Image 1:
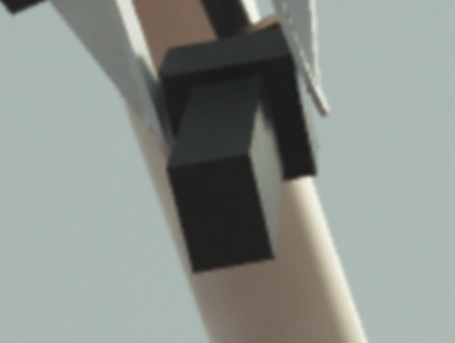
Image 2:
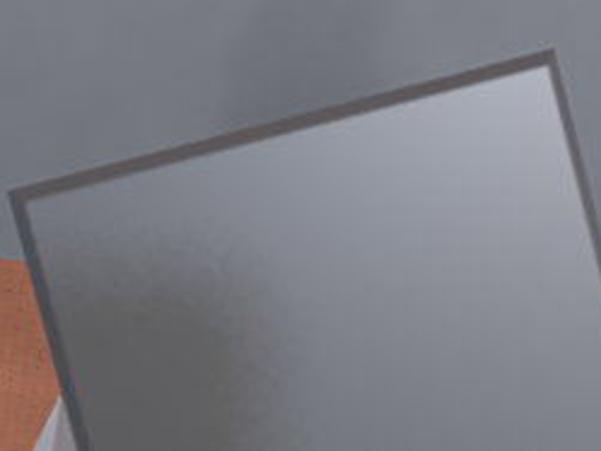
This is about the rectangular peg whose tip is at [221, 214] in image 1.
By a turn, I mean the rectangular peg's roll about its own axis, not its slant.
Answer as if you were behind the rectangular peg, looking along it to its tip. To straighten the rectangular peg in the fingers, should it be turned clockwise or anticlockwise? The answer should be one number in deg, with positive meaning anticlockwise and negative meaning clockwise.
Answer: -13
